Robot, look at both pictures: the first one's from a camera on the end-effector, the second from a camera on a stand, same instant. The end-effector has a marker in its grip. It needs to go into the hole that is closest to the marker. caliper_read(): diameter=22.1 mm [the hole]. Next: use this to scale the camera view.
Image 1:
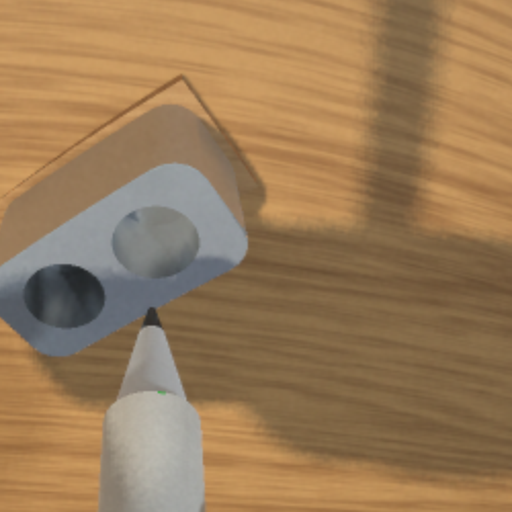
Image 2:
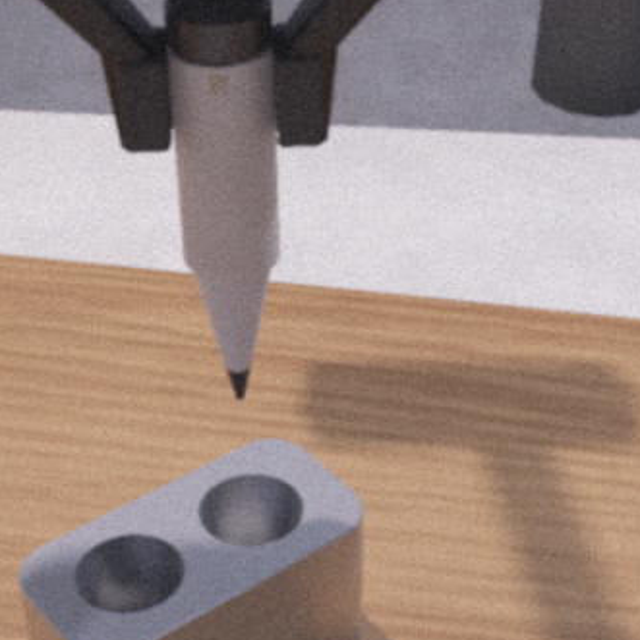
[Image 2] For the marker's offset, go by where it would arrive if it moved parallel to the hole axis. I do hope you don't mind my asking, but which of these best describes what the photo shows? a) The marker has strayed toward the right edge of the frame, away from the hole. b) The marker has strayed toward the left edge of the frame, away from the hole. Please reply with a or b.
b

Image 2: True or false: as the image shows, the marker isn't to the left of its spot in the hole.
False

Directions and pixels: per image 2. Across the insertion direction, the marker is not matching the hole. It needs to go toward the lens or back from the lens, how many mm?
Toward the lens, 1.1 mm.

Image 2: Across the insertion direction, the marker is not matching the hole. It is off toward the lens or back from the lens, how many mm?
Back from the lens, 1.1 mm.
